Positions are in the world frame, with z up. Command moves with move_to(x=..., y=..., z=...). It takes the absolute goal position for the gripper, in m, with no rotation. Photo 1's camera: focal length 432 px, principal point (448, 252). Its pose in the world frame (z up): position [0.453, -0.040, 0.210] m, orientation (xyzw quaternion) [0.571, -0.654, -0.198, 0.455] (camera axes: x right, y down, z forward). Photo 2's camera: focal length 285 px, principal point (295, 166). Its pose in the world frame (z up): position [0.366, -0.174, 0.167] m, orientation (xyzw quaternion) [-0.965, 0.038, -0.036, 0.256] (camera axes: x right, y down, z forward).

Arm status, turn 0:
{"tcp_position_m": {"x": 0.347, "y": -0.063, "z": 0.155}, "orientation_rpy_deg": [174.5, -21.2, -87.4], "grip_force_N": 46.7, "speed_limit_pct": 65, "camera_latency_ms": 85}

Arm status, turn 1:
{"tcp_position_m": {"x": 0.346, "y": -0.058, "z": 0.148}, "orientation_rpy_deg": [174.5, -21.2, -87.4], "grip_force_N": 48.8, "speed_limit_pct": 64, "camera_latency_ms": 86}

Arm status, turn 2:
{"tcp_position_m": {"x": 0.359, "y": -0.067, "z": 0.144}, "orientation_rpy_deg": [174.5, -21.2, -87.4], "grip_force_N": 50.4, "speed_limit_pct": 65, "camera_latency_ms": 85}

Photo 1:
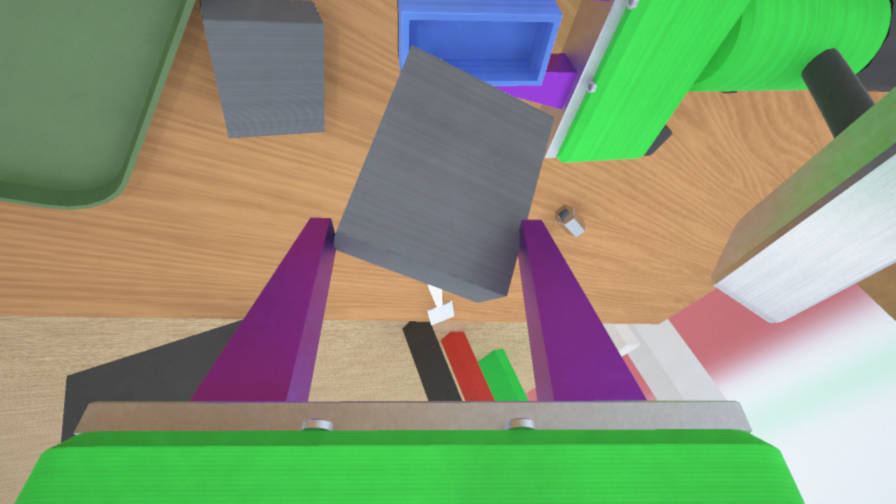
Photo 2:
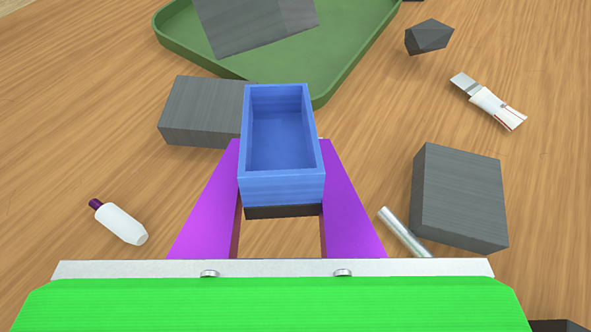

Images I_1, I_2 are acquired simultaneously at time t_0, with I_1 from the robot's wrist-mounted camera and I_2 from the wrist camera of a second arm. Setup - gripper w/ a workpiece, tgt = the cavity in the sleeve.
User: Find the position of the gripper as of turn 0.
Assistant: {"x": 0.347, "y": -0.063, "z": 0.155}
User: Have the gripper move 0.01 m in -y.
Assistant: move_to(x=0.359, y=-0.077, z=0.144)
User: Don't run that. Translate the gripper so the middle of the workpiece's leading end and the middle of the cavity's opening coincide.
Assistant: move_to(x=0.358, y=-0.080, z=0.120)
